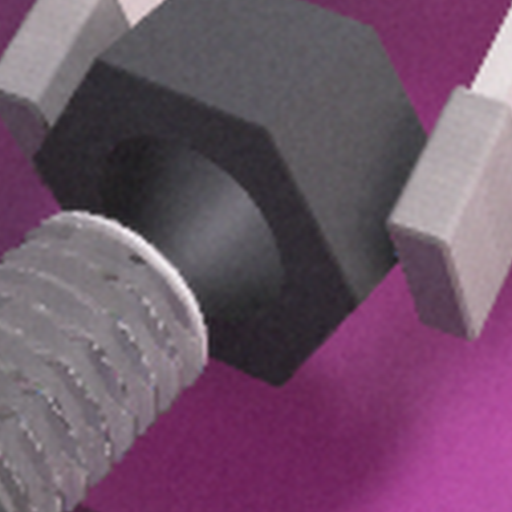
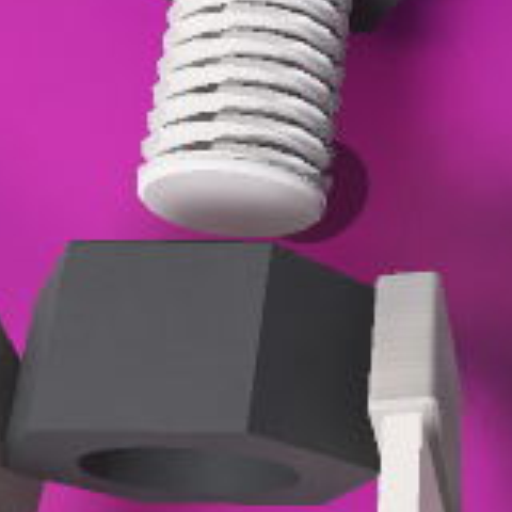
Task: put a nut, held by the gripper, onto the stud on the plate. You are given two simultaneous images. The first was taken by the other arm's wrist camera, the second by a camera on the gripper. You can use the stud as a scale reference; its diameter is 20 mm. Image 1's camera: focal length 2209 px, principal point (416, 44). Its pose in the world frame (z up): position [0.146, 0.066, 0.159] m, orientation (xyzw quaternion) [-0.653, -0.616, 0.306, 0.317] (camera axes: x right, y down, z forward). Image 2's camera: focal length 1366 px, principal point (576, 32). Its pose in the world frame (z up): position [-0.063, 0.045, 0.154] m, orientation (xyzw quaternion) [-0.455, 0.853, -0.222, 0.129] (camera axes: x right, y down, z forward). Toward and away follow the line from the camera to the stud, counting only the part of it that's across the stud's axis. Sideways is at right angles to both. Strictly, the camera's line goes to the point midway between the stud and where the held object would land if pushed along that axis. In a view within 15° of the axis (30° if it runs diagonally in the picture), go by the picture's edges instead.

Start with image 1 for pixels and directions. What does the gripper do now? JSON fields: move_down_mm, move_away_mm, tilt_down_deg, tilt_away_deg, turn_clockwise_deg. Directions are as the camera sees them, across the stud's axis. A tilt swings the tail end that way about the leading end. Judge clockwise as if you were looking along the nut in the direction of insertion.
{"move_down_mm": 0.2, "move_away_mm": 0.2, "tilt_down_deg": 0, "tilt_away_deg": 0, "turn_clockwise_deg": 0}
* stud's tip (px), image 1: (122, 297)
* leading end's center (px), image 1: (188, 230)
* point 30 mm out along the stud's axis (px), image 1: (310, 112)
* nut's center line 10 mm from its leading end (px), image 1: (251, 168)
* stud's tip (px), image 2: (232, 205)
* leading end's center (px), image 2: (217, 297)
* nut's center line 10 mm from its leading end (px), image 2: (202, 397)
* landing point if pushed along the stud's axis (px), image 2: (231, 204)
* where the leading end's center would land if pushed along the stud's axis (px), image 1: (122, 295)
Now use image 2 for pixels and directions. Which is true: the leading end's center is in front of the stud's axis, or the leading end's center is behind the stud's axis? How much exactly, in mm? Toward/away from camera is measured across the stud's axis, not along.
0 mm
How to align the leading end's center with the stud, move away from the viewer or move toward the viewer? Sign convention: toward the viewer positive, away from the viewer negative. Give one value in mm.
0
